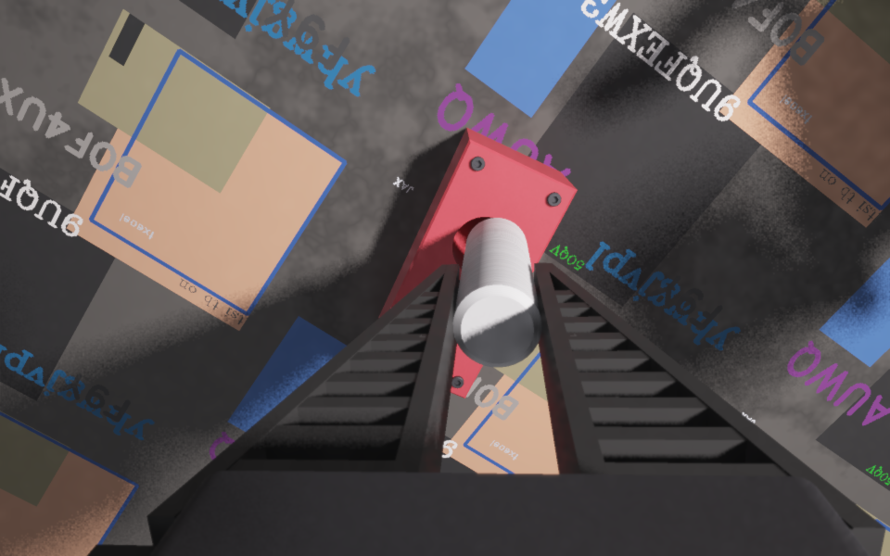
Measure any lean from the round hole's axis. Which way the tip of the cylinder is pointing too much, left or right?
It points too much to the right.
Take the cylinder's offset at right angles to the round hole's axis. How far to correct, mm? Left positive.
3.8 mm
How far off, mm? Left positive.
-3.8 mm
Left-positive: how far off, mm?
-3.8 mm
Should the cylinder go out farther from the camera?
Yes
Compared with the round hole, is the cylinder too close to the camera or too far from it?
Too close
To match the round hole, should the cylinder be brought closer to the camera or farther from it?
Farther
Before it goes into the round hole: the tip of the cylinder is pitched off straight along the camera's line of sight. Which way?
Away from the lens
